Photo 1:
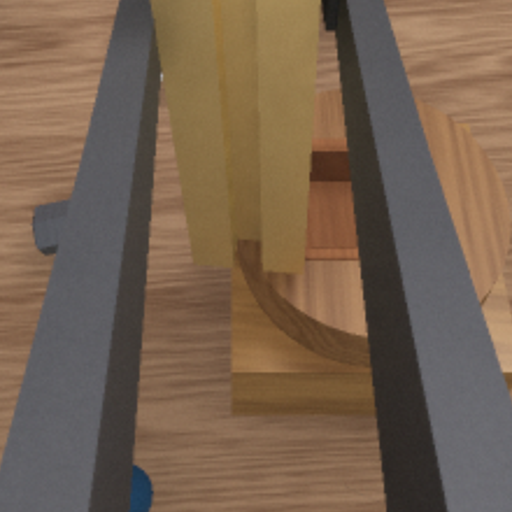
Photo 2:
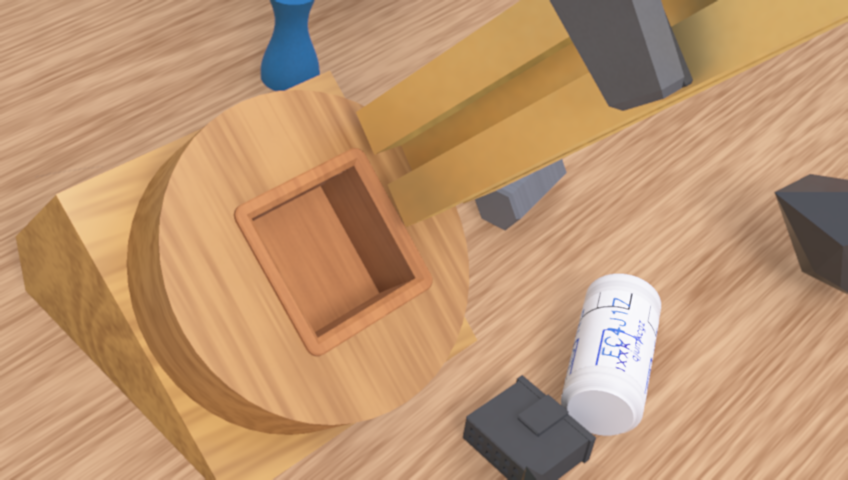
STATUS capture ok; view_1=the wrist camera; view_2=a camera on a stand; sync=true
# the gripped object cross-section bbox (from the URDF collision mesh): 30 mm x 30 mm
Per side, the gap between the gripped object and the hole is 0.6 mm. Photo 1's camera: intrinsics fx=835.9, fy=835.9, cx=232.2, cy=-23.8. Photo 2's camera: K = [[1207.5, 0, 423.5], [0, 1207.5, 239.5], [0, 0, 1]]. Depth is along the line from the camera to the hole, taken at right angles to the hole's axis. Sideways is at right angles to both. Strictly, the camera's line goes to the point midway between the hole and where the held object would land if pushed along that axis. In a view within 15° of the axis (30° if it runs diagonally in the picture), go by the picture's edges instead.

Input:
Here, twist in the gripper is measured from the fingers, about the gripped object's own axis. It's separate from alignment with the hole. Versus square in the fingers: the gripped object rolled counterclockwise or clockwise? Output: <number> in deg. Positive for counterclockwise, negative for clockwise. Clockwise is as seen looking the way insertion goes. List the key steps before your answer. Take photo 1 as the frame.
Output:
Across its tip, its midline runs from (200, 213) to (306, 222)
Square in the fingers, that would run from (200, 218) to (306, 217)
So it's rolled about 6° clockwise
So: -6
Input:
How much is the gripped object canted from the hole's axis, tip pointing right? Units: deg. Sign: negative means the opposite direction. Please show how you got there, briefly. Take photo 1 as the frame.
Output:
Tip at (253, 218)
50 mm back along its center line: (249, 120)
If it were straight, that would be at (257, 120)
The difference has a component of 7.4 px left
At about 4.17 px/mm, that's 7.4 / 4.17 = 1.8 mm
Its back end leans asin(1.8 / 50) = 2° that way, so its tip points right
So: +2
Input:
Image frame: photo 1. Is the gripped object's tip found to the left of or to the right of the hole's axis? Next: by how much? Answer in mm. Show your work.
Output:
Tip at (253, 218), hole at (361, 194)
Gap along the axis ≈ 4.9 mm
Pushed straight in, it lands at (253, 226)
Its miss has a component of 103.5 px left
Scale that way ≈ 3.46 px/mm
Offset = 103.5 / 3.46 = 29.9 mm
So: 29.9 mm left
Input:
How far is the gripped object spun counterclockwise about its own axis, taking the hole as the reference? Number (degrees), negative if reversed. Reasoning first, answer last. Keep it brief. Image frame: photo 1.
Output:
Across its tip, its midline runs from (200, 213) to (306, 222)
Matched to the hole, that would run from (200, 218) to (306, 217)
So it's rolled about 6° clockwise
So: -6
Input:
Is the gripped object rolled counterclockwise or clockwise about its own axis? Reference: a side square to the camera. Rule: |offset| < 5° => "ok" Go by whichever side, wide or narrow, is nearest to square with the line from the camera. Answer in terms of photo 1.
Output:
Clockwise
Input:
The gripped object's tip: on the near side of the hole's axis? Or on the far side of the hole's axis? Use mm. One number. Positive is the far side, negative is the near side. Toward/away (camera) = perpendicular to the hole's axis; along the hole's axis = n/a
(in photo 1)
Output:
-15.7
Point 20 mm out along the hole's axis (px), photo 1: (370, 159)
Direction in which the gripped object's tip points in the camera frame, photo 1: [0.04, 0.68, 0.73]
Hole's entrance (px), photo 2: (338, 248)
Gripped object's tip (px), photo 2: (427, 152)
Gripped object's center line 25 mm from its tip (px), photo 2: (486, 119)
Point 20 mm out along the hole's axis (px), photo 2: (379, 227)
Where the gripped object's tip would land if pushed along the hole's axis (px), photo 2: (417, 158)
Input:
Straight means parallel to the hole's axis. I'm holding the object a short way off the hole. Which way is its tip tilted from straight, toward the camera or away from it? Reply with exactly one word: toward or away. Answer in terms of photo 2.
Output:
toward
